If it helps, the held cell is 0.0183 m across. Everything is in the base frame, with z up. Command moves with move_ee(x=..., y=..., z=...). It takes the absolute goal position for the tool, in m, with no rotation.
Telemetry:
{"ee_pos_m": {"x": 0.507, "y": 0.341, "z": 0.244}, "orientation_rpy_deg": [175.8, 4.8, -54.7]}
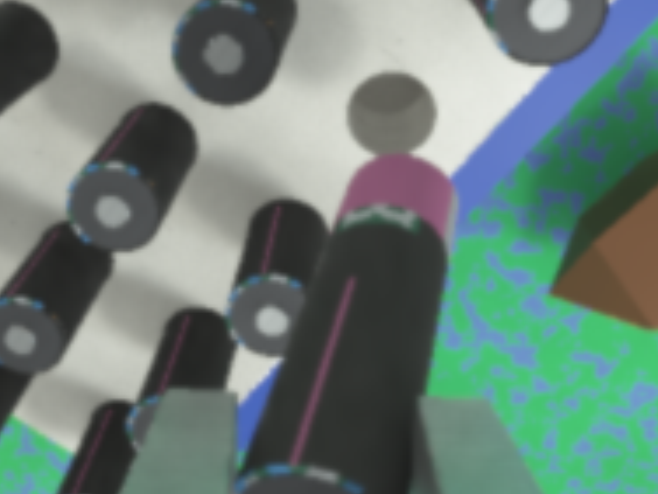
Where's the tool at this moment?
{"x": 0.507, "y": 0.341, "z": 0.244}
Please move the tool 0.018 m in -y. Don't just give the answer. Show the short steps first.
Now at {"x": 0.507, "y": 0.341, "z": 0.244}
Move by {"x": 0.000, "y": -0.018, "z": 0.000}
x: 0.507 + 0.000 = 0.507
y: 0.341 - 0.018 = 0.323
z: 0.244 + 0.000 = 0.244
Final answer: move_ee(x=0.507, y=0.323, z=0.244)
